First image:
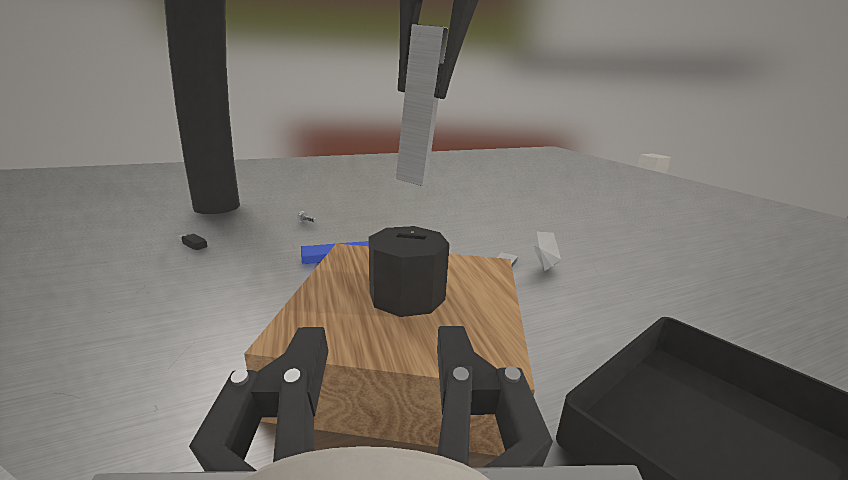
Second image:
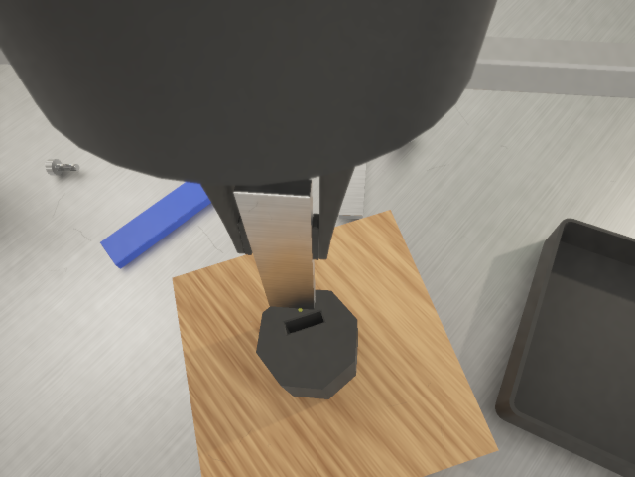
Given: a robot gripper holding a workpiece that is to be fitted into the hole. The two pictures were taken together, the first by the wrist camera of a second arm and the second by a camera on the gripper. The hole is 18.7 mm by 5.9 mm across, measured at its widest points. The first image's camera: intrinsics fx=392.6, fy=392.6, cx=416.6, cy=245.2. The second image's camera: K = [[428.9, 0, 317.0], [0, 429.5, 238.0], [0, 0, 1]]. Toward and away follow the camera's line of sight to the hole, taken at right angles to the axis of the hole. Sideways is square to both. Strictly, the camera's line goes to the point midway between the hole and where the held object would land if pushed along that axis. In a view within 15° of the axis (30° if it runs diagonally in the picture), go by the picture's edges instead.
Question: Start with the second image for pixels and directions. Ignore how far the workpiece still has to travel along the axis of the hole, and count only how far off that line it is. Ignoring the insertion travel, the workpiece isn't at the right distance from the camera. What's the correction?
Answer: Move it farther from the camera.
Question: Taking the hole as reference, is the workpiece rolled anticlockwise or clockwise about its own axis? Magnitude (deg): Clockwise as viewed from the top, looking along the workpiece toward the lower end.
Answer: clockwise, 21°
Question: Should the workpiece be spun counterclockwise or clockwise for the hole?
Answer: Counterclockwise
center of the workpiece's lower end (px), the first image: (411, 181)
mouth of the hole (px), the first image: (410, 236)
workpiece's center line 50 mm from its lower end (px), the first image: (421, 92)
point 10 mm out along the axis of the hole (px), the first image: (411, 221)
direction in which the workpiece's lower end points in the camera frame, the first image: [-0.12, 0.90, 0.41]
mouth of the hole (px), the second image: (303, 322)
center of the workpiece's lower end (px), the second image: (292, 301)
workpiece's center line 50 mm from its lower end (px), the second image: (283, 246)
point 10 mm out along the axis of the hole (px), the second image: (301, 316)
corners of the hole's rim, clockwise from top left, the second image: (283, 322), (320, 310), (324, 321), (286, 333)
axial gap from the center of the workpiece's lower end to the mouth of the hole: 35 mm
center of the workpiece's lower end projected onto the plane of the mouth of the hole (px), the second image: (303, 325)
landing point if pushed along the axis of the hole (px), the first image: (409, 236)
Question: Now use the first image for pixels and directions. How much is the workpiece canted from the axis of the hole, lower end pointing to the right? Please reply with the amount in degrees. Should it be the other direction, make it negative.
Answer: -5
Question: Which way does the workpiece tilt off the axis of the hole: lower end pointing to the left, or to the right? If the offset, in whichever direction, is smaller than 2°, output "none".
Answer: left
